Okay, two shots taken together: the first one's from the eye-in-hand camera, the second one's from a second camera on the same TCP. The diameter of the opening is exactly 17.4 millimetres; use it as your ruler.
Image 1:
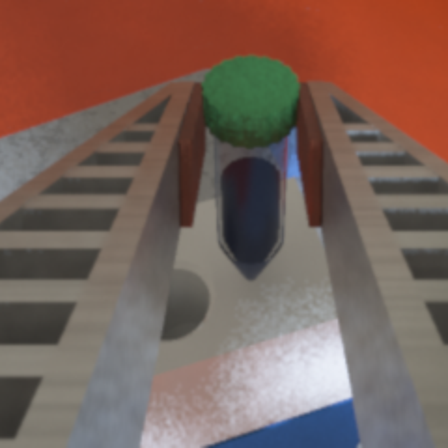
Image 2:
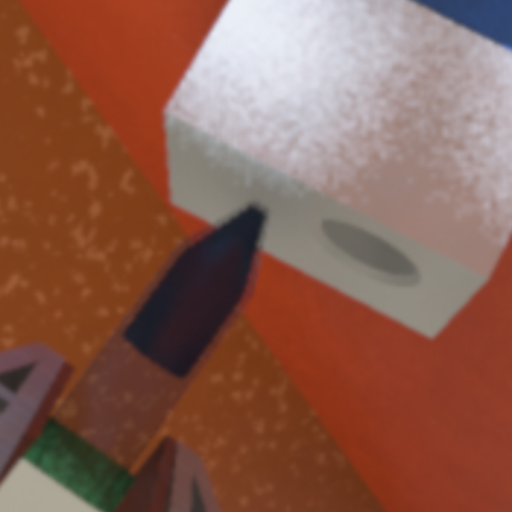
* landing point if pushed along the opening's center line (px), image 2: x=264, y=201
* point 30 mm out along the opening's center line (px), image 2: x=280, y=413
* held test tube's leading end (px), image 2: x=260, y=207
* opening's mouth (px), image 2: x=364, y=254
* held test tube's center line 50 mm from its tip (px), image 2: x=80, y=457
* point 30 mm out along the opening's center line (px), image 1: x=145, y=213
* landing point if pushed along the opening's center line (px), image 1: x=251, y=277
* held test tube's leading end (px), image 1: x=250, y=273
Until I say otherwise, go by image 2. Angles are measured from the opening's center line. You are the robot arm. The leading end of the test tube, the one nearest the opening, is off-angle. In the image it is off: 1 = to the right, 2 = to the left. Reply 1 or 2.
1
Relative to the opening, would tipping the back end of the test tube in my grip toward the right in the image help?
Yes
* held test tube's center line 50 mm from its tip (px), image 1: x=250, y=105
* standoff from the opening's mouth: 1.2 mm
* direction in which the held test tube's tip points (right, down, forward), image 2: [0.56, -0.80, 0.20]
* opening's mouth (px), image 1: x=170, y=299
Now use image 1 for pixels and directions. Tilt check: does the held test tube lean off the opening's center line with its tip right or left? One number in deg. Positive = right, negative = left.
-6
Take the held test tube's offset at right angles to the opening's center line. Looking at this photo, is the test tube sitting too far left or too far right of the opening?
It's sitting too far right.
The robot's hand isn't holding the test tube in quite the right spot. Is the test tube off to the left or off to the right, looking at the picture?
It's off to the right.
